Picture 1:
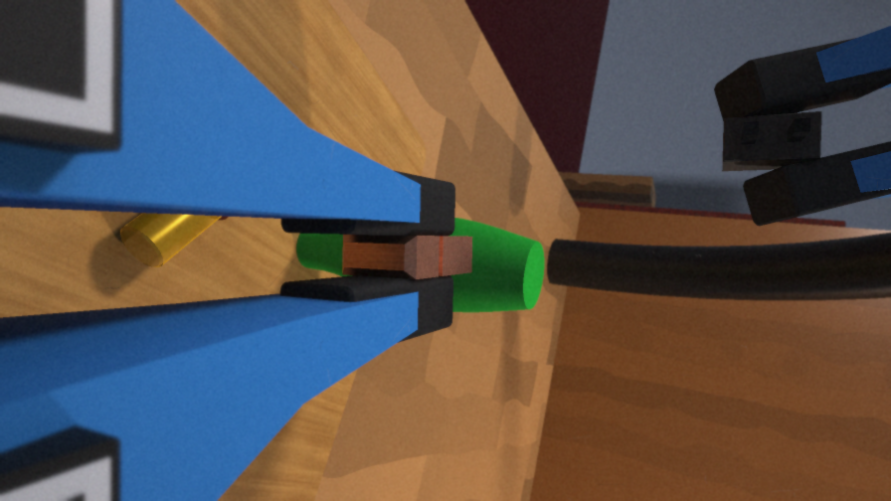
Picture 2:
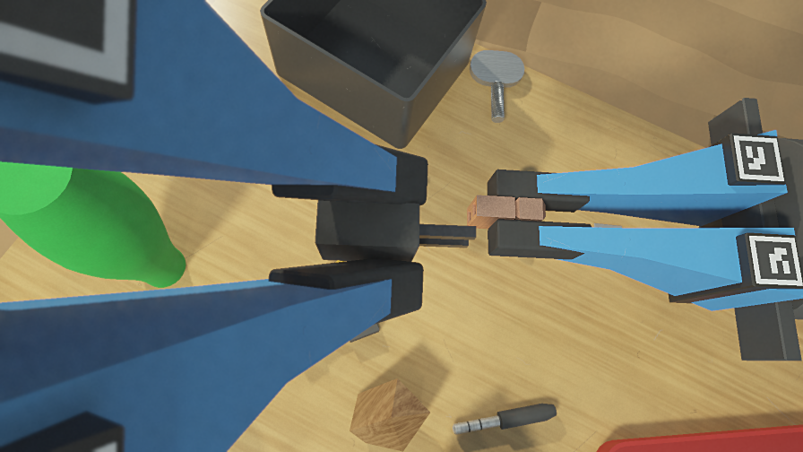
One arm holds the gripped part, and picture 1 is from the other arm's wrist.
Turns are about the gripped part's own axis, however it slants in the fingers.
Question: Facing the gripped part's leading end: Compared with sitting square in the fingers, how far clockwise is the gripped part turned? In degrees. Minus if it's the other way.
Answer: +16.0
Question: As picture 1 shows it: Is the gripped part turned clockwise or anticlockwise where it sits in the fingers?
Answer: Clockwise
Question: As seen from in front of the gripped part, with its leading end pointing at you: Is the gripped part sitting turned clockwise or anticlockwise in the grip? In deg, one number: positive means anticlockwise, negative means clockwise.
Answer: -16.0
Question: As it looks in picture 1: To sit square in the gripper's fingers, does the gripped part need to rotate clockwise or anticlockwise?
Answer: Anticlockwise
